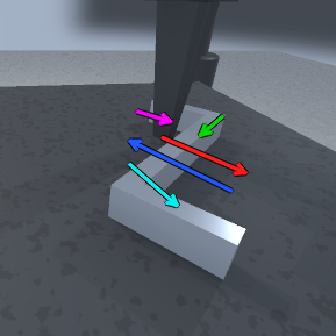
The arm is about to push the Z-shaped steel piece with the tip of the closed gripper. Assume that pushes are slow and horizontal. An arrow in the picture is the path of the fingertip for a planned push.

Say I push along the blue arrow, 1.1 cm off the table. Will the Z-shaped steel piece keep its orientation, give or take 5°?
No
